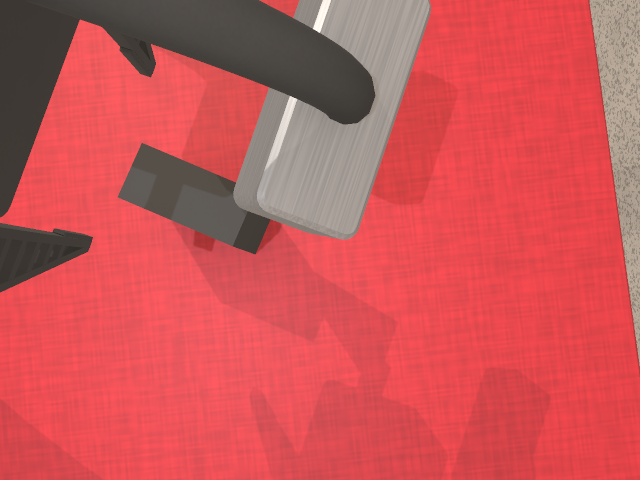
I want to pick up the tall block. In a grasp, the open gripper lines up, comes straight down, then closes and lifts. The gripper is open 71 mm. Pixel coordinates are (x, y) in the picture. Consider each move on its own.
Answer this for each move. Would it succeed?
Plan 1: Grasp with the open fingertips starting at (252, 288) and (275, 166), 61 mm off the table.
No
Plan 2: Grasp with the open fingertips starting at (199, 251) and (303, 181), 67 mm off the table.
No
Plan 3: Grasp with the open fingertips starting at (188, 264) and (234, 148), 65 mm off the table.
Yes
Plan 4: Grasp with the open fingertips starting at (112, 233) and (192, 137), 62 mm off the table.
No
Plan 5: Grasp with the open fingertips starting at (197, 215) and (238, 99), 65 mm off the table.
No
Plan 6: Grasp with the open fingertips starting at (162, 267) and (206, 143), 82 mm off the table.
Yes
